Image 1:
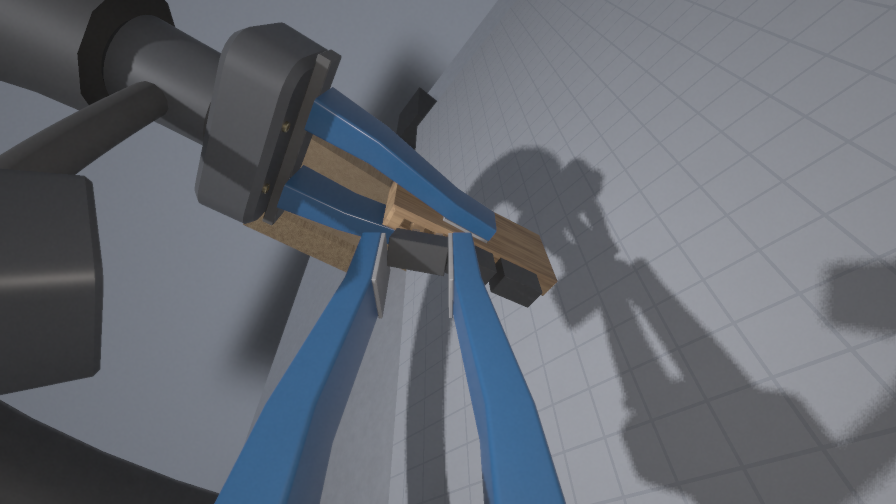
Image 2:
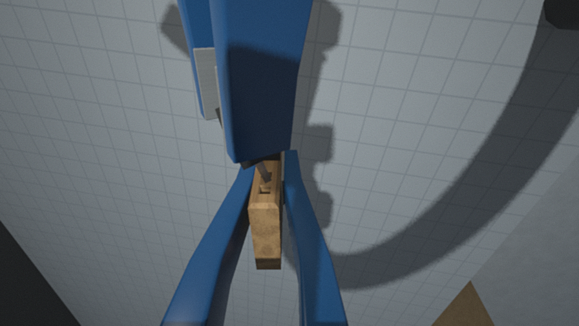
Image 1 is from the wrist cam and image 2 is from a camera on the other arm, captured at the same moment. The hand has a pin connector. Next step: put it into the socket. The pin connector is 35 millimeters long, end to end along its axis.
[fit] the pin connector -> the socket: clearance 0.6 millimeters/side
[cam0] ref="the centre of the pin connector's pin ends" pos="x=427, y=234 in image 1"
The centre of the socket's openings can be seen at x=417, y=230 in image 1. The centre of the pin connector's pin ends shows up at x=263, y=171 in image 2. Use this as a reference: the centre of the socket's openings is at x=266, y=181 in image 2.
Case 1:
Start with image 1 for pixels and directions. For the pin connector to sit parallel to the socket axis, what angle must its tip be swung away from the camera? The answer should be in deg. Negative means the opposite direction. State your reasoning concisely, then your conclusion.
Tip at x=427, y=234
30 mm back along its center line: x=418, y=253
If it were straight, that would be at x=426, y=273
The difference has a component of 16.9 px toward the camera
At about 1.77 px/mm, that's 16.9 / 1.77 = 9.5 mm
Its rear end leans asin(9.5 / 30) = 18° that way, so its tip points away from the camera
=> -18

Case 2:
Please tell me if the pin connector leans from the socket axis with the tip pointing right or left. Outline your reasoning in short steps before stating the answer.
Tip at x=427, y=234
30 mm back along its center line: x=418, y=253
If it were straight, that would be at x=426, y=273
The difference has a component of 9.0 px left
At about 2.29 px/mm, that's 9.0 / 2.29 = 3.9 mm
Its rear end leans asin(3.9 / 30) = 7° that way, so its tip points right
=> right

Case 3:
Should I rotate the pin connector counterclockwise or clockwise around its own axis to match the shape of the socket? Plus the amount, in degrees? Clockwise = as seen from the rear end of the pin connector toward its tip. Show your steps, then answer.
Across its tip, its midline runs from x=412, y=231 to x=442, y=237
Matched to the socket, that would run from x=414, y=226 to x=440, y=242
So it's rolled about 22° counterclockwise
=> clockwise, 22°

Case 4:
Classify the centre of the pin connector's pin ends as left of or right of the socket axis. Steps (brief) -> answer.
Tip at x=427, y=234, socket at x=417, y=230
Gap along the axis ≈ 2.4 mm
Pushed straight in, it lands at x=427, y=231
Its miss has a component of 10.2 px right
Scale that way ≈ 1.95 px/mm
Offset = 10.2 / 1.95 = 5.2 mm
=> right

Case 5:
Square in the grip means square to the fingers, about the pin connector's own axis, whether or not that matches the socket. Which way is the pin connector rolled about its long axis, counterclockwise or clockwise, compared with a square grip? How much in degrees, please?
clockwise, 9°
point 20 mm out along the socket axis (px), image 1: x=416, y=254
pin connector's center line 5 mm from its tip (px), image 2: x=260, y=165
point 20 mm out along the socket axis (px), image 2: x=263, y=146
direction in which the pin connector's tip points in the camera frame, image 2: [0.23, 0.62, 0.75]
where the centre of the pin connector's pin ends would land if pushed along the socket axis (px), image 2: x=263, y=174

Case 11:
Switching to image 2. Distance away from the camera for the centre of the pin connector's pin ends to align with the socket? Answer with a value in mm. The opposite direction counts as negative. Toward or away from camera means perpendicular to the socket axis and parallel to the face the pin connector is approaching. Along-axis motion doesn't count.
-5.2

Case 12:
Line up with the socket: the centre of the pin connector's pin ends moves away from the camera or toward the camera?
toward
